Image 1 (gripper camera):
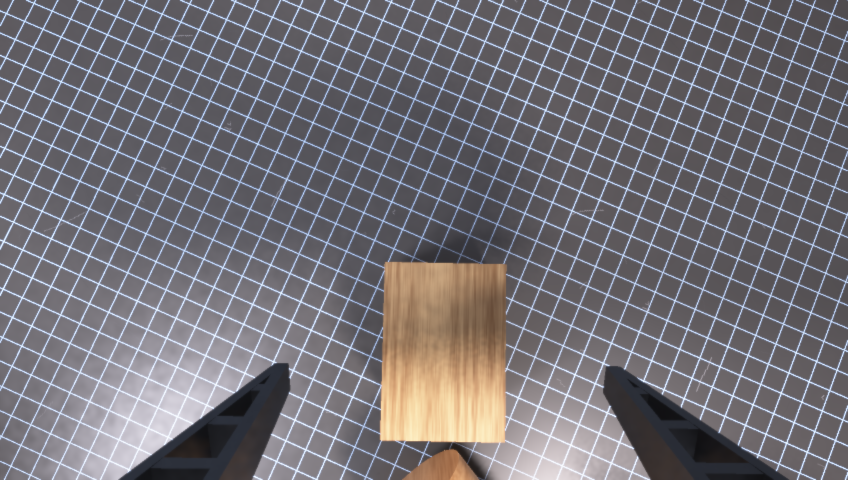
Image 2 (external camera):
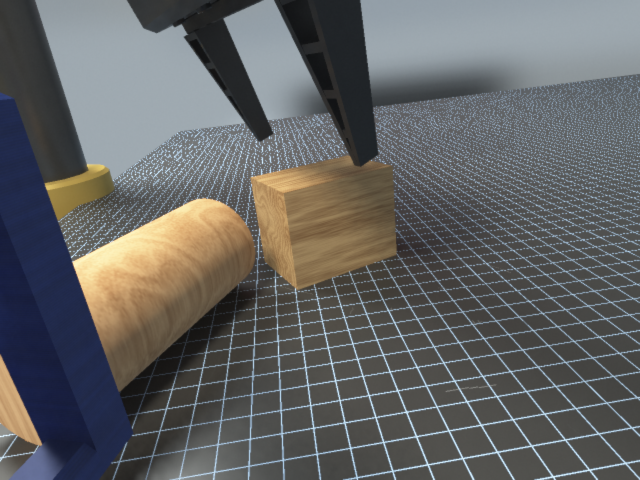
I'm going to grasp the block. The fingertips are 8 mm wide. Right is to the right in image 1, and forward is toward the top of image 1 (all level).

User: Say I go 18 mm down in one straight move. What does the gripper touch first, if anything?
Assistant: Nothing
